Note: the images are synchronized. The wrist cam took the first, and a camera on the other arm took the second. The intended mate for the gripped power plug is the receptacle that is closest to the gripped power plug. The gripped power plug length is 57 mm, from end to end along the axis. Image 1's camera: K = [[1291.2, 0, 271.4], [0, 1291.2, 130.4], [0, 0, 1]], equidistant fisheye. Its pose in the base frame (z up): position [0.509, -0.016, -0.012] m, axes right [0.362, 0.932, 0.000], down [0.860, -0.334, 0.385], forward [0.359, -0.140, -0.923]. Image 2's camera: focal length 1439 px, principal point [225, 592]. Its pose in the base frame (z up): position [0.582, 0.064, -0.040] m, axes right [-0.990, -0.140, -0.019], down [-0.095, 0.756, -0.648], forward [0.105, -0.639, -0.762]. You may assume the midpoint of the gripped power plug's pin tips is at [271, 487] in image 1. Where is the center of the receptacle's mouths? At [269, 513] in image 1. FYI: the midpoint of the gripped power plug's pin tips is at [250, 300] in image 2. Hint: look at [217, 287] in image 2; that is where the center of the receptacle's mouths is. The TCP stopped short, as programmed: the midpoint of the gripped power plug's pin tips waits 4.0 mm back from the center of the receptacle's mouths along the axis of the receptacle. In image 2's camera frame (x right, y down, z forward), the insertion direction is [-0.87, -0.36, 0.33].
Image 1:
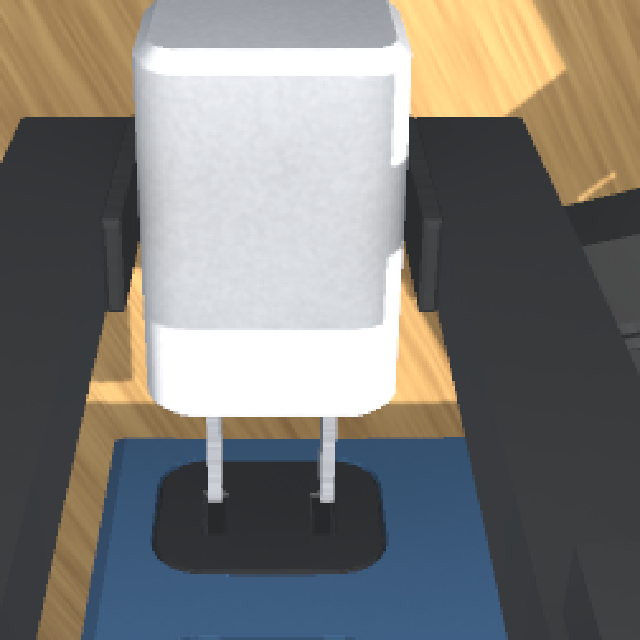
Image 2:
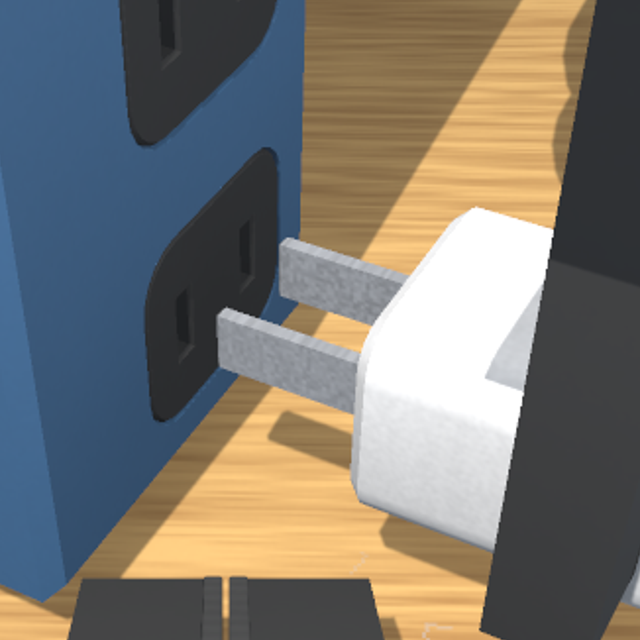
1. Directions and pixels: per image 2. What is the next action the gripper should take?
It's lined up and straight, so slide it straight in.
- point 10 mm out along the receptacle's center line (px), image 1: [269, 445]
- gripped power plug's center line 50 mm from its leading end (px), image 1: [272, 81]
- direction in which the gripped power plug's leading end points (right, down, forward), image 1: [0.00, 0.92, 0.39]
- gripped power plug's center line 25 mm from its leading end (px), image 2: [484, 378]
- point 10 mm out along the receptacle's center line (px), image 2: [305, 317]
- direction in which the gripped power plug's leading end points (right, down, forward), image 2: [-0.87, -0.36, 0.33]
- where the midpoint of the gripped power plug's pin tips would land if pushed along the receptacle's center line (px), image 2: [216, 288]
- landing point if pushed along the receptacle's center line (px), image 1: [271, 513]
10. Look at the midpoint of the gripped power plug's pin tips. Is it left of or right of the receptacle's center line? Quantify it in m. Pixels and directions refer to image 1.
right, 0.0002 m
